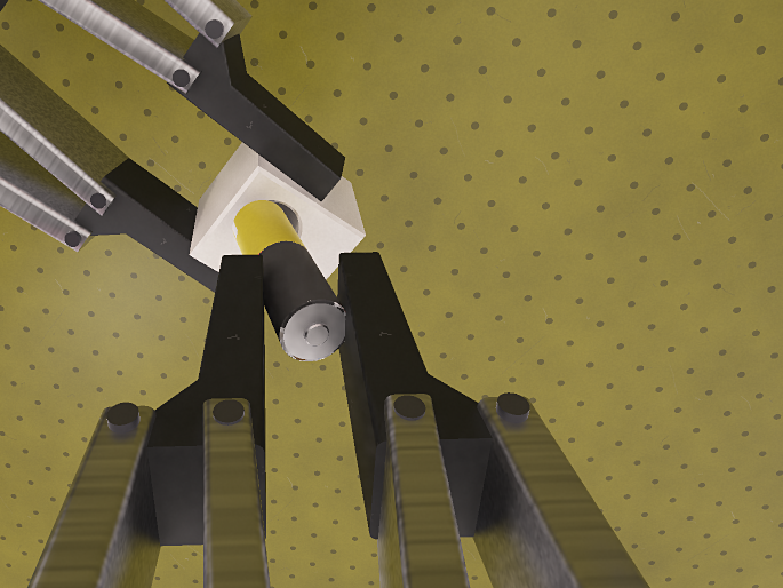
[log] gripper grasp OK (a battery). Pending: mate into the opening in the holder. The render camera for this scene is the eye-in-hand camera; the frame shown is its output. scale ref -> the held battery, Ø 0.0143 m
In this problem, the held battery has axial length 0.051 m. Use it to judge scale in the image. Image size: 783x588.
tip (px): (259, 224)
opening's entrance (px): (271, 228)
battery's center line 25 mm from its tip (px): (283, 270)
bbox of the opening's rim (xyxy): [243, 203, 299, 252]
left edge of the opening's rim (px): (243, 228)
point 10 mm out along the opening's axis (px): (271, 247)
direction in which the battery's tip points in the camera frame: [-0.25, -0.39, 0.89]
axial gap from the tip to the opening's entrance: 2.2 mm
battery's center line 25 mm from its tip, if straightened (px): (259, 278)

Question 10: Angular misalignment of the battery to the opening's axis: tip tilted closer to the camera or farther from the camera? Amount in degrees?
3° farther

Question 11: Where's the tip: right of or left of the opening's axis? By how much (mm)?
3.1 mm left

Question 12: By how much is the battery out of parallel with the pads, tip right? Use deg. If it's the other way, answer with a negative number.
-13

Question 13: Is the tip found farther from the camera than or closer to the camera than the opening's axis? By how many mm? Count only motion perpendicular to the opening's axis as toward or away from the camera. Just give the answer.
2.3 mm closer

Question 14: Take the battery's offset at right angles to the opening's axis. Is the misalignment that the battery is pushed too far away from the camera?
No

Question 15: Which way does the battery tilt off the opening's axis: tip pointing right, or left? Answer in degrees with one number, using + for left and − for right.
13

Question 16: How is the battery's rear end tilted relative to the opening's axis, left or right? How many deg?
13° right
